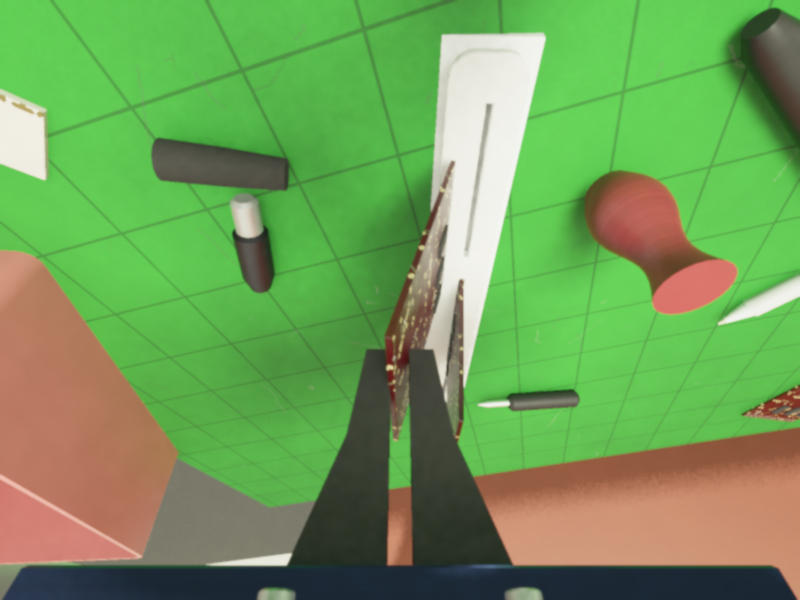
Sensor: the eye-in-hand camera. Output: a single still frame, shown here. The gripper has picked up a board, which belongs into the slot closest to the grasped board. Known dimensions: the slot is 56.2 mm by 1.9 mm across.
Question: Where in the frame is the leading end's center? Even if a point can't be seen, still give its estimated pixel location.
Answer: [446, 231]

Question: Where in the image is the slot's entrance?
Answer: [475, 193]

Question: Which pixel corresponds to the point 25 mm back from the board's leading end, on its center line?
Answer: [431, 279]

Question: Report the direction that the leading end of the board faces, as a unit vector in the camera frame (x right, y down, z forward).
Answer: [0.28, -0.74, 0.62]

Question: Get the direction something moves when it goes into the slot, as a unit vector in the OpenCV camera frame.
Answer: [0.12, -0.72, 0.69]

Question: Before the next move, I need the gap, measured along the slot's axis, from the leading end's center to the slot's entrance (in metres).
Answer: 0.0021

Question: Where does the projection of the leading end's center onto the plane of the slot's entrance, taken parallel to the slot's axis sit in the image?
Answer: [446, 228]

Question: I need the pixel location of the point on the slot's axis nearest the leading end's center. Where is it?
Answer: [475, 196]

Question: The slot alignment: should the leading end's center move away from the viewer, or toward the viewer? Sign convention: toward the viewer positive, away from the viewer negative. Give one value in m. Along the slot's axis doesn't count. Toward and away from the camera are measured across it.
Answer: +0.0138

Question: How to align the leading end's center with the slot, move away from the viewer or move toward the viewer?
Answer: Toward

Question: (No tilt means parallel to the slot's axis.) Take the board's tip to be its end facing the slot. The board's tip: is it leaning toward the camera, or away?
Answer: toward

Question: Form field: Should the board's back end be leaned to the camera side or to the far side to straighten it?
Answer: The back end should be leaned 3° to the camera side.

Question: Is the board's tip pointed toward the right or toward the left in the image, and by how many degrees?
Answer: Toward the right, 10°

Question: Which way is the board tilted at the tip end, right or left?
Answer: Right
